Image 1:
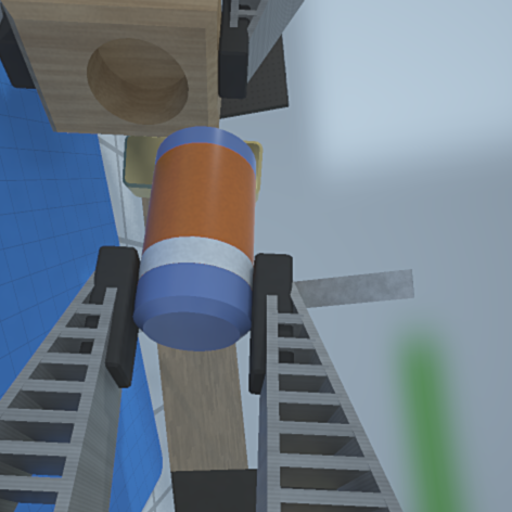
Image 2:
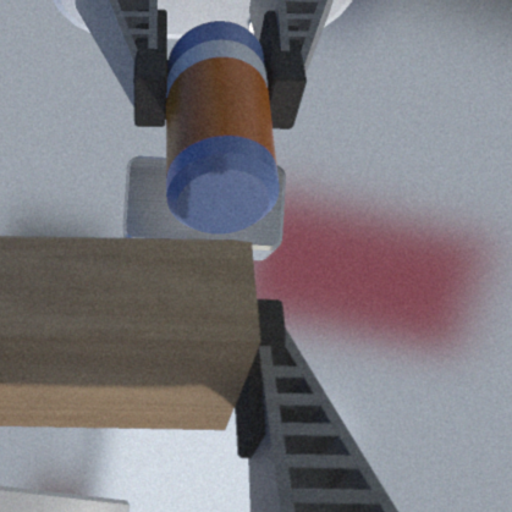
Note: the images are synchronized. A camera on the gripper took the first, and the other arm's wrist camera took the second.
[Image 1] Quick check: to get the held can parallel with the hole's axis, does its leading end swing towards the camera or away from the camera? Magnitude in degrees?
0 degrees
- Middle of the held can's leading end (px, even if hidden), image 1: (206, 158)
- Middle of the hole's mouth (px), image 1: (138, 85)
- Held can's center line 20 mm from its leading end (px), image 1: (200, 234)
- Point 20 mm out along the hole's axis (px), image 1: (126, 149)
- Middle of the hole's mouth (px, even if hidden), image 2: (128, 295)
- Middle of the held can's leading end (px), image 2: (222, 204)
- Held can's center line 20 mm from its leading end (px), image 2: (218, 130)
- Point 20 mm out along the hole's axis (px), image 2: (131, 208)
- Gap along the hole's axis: 20.7 mm
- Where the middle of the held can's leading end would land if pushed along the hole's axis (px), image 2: (227, 294)
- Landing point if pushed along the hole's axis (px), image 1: (212, 91)
